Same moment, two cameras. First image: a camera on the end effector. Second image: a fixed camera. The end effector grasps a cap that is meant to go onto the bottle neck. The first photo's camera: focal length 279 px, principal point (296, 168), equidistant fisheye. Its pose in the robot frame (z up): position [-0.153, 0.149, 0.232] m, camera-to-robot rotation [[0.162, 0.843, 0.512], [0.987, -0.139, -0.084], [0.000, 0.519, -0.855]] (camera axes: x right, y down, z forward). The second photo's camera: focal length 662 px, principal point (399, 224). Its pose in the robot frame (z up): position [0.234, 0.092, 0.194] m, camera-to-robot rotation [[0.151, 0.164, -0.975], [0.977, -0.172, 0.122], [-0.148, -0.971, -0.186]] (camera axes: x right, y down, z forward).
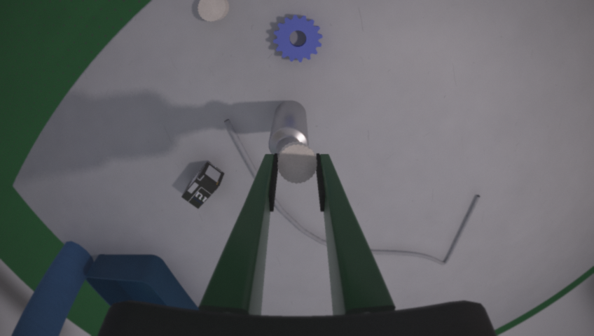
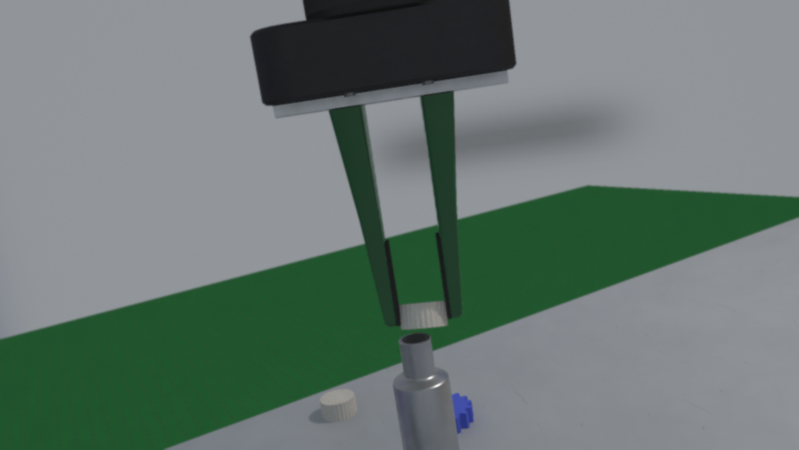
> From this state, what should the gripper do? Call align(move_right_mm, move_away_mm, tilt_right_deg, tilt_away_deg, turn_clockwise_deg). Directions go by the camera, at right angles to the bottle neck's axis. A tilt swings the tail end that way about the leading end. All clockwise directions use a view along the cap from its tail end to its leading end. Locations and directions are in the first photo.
align(-5.4, 2.8, -2, 18, 0)
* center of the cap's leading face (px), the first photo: (296, 160)
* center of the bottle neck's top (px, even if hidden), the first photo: (287, 160)
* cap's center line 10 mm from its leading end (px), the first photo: (297, 163)
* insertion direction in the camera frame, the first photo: [0.00, -0.52, 0.85]
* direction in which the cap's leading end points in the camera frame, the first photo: [-0.05, -0.23, 0.97]
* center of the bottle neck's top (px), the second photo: (414, 338)
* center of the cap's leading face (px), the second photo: (424, 327)
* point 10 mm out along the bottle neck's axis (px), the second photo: (411, 318)
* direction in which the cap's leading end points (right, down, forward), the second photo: [0.09, 0.99, -0.13]
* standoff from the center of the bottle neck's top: 3.9 mm
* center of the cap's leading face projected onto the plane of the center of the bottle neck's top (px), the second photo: (425, 334)
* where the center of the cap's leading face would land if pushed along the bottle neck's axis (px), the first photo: (296, 156)
